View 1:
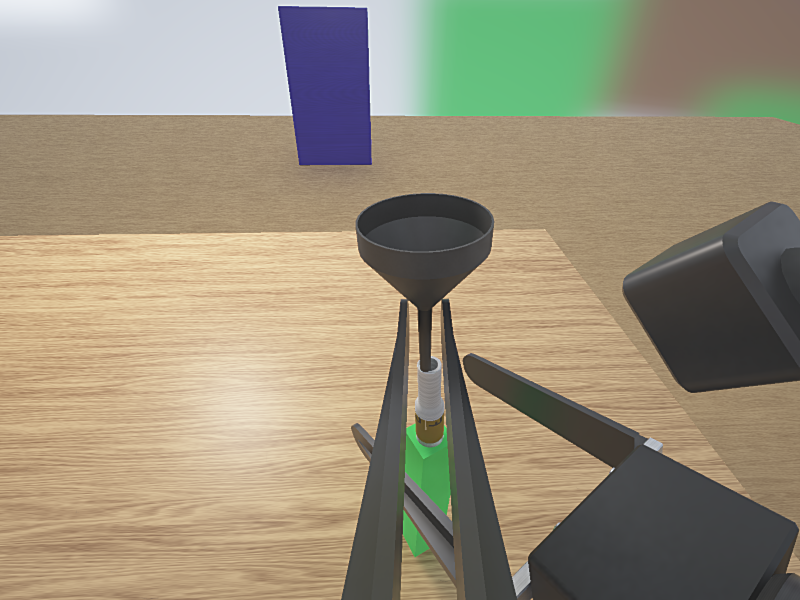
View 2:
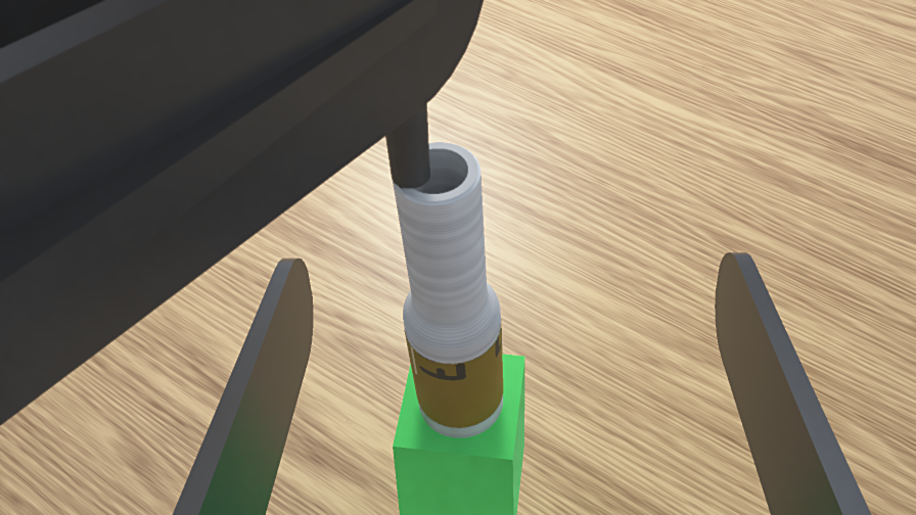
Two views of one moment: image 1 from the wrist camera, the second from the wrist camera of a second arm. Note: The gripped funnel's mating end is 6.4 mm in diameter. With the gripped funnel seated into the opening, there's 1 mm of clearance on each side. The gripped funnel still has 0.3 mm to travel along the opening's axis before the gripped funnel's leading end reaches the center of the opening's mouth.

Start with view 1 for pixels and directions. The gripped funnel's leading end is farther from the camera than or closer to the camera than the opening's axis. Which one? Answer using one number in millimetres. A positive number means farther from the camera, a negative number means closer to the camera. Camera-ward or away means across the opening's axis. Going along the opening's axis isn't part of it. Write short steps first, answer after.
View 1: tip at (425, 368), opening at (429, 364)
View 2: tip at (410, 174), opening at (436, 170)
Let g be the gap along the axis, d the offset away from view 1's camera, and s the offset to the right in view 1
s ≈ -2.0 mm
In view 1 it looks -1.9 mm out along the axis: 0.67 g + 0.74 d + 0.01 s = -1.9
In view 2 it looks -3.4 mm across the axis (right is positive): 0.71 d + 0.7 s = -3.4
Solving: g = 0.3 mm, d = -2.8 mm
Answer: -2.8
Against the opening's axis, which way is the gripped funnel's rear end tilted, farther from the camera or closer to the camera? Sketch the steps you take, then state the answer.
If it were straight, the gripped funnel would be seen about 42° from end-on
It's seen about 44° from end-on
Its rear end leans 44 - 42 = 2° farther from the camera, so its tip points closer to the camera
Answer: farther
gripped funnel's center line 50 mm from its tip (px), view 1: (424, 280)
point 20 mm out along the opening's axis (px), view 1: (429, 334)
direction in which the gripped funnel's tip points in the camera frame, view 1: [0.04, 0.81, 0.59]
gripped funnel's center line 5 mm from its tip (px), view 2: (408, 146)
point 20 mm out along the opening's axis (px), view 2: (422, 45)
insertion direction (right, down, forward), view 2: [0.06, 0.63, 0.77]
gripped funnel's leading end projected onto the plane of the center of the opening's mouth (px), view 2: (410, 176)
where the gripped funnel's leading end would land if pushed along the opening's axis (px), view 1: (425, 368)
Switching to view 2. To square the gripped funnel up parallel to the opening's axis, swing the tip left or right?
right
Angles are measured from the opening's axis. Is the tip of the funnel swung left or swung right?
It's swung left.
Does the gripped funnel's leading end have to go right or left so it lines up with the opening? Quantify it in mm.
right, 3.4 mm
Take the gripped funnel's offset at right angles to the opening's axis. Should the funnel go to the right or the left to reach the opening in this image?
The right
